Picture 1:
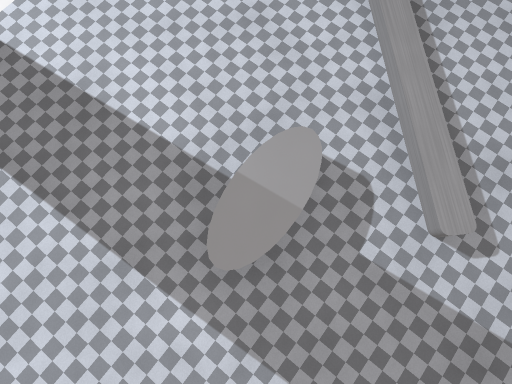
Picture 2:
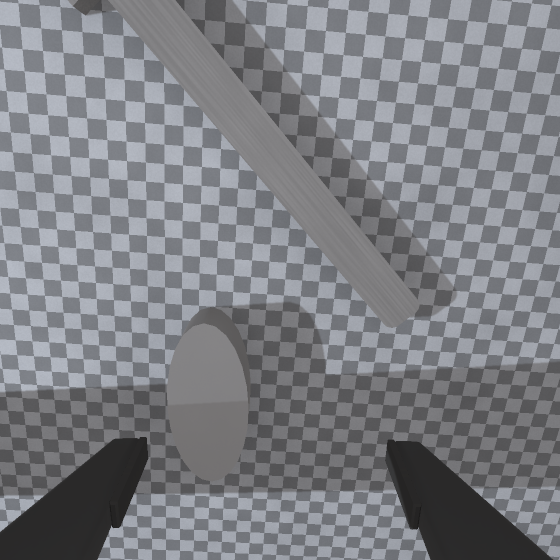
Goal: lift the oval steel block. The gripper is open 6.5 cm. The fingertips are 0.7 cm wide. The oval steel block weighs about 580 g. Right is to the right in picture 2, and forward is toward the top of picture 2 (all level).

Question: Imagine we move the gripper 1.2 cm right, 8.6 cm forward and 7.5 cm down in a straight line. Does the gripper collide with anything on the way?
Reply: No.
